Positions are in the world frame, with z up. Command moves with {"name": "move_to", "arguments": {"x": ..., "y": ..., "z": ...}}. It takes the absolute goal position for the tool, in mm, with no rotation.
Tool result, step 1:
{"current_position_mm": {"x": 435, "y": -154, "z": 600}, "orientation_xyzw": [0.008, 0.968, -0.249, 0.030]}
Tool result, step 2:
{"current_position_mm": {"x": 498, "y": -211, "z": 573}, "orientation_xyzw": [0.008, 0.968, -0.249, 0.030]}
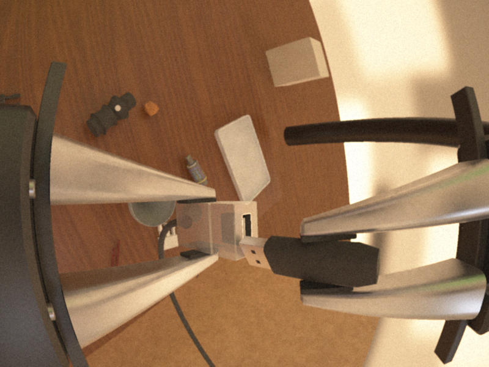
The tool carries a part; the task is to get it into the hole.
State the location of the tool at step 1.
{"x": 435, "y": -154, "z": 600}

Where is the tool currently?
{"x": 498, "y": -211, "z": 573}
